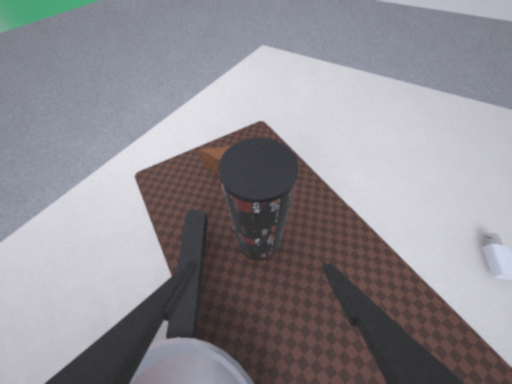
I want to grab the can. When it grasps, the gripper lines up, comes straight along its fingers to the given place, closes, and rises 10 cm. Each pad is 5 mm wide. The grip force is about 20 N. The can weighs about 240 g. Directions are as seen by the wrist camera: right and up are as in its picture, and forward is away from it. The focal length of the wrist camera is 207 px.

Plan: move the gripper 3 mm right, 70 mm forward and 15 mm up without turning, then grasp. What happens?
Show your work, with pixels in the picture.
Open fingertips: (222, 221) and (301, 222)
Their height above the table: 63 mm
Way in: clear.
The fingers overlap it by 27 mm from their tips.
Width at the pads: 49 mm
Once gripped, the pads press on it about 20° from head-on.
Weight: about 240 g
Center of mass: (258, 212)
The pads can hold that.
Answer: It's held firmly, and lifts cleanly.
